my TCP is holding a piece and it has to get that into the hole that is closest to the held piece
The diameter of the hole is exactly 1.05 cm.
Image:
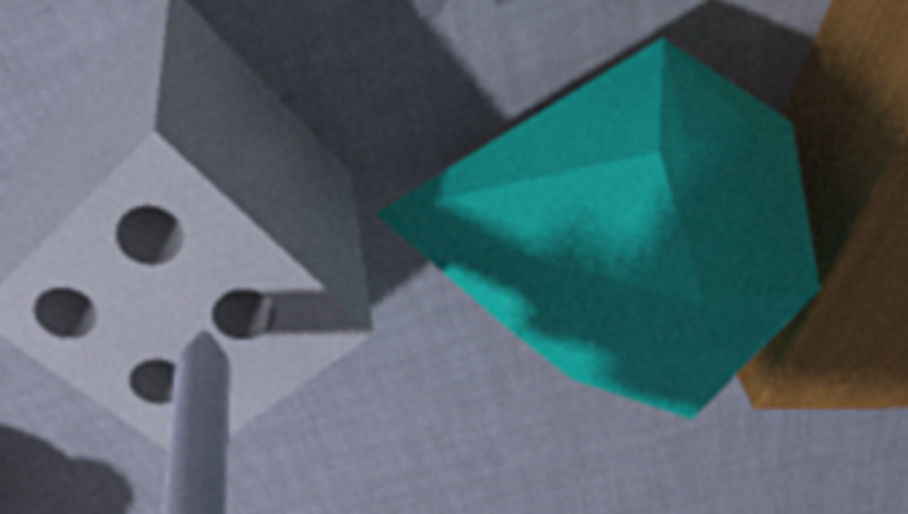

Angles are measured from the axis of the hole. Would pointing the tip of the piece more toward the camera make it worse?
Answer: No
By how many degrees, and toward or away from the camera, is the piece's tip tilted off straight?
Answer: 2 degrees, away from the camera.
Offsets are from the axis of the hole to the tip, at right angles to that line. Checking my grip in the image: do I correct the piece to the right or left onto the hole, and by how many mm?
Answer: Right, 6.2 mm
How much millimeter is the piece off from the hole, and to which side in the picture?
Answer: 6.2 mm to the left
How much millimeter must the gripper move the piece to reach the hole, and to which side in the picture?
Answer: 6.2 mm to the right
